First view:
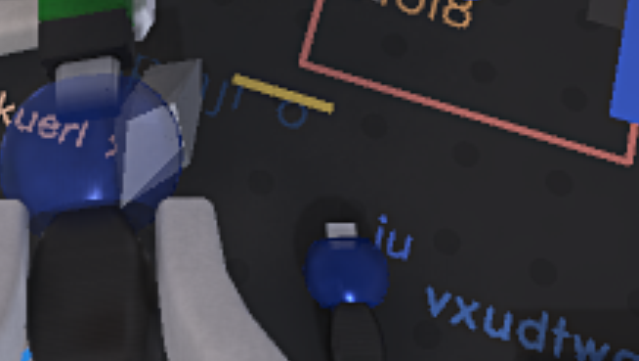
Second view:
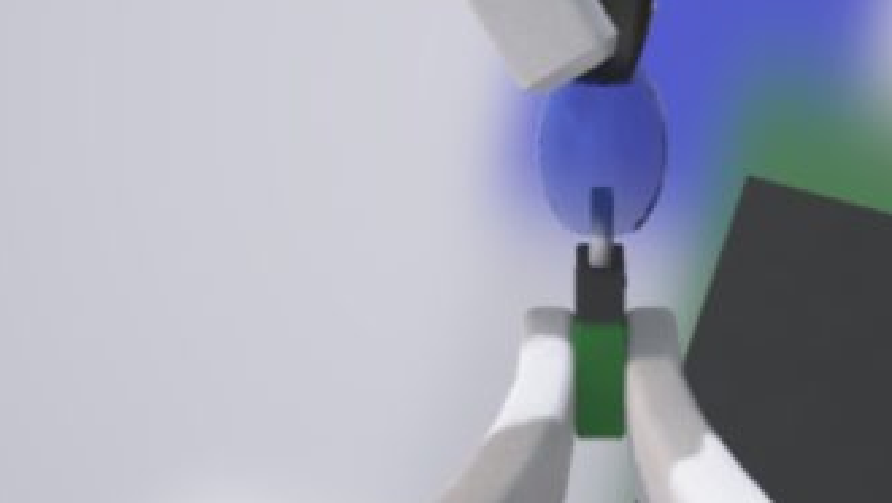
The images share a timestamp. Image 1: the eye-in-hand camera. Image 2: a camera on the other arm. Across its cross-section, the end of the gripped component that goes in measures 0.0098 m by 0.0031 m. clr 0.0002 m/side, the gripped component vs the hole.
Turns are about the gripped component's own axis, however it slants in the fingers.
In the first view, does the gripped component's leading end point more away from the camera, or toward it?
Away
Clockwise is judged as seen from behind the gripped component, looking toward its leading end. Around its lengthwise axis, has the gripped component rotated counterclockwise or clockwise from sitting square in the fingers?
Counterclockwise
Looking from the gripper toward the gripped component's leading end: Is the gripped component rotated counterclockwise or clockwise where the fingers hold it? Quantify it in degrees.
Counterclockwise, 15°
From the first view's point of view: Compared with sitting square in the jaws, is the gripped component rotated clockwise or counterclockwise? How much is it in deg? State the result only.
Counterclockwise, 15°
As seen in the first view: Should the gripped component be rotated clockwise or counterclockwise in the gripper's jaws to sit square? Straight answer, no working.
Clockwise
